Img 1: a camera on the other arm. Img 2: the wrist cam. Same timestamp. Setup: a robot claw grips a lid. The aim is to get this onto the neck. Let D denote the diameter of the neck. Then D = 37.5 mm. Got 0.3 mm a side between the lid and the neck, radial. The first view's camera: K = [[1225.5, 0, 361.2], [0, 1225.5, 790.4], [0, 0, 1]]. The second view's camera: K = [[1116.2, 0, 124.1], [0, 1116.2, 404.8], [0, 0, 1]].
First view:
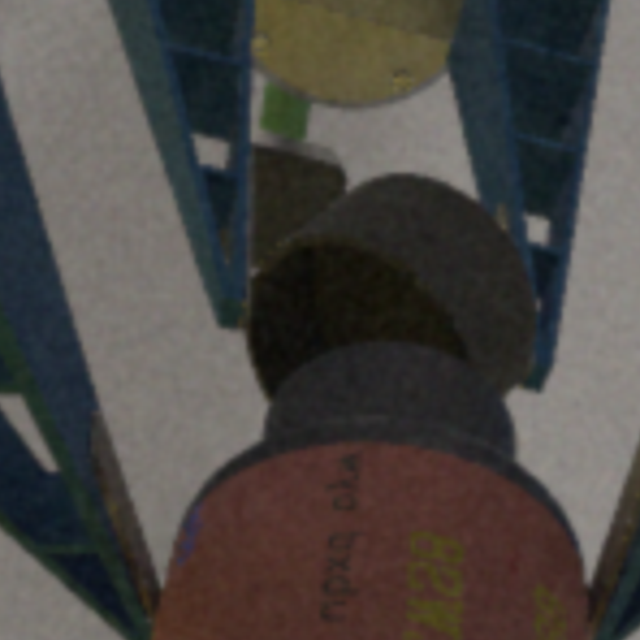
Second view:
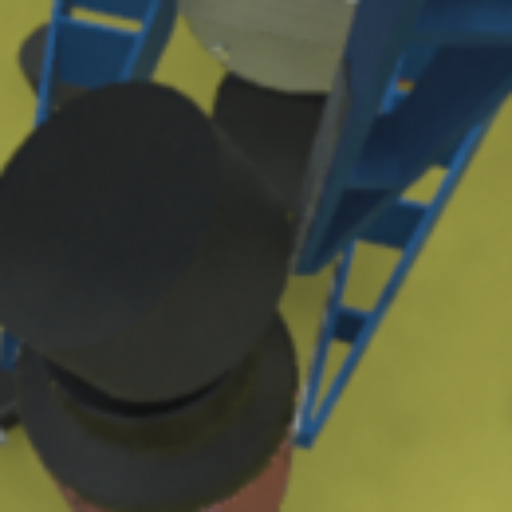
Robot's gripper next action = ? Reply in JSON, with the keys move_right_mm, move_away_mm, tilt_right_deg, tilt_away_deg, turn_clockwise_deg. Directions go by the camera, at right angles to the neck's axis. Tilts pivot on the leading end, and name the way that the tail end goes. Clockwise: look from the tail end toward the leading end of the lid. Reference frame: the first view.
{"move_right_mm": 6.4, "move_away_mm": 0.3, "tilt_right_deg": -26, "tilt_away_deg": -3, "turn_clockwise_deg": 0}
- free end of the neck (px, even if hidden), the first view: (389, 448)
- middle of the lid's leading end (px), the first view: (354, 368)
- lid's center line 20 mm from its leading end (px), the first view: (415, 309)
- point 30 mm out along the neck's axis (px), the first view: (399, 323)
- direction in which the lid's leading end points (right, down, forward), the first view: [-0.50, 0.67, -0.55]
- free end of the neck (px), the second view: (140, 316)
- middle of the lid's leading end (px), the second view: (170, 276)
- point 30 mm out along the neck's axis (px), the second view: (120, 233)
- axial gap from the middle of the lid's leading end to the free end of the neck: 17.1 mm
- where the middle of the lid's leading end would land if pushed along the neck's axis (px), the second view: (178, 320)
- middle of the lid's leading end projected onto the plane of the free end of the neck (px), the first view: (346, 442)
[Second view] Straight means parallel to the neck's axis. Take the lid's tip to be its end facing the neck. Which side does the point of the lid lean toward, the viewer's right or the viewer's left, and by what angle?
The viewer's right, 25°
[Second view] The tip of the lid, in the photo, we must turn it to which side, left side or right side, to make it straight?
left
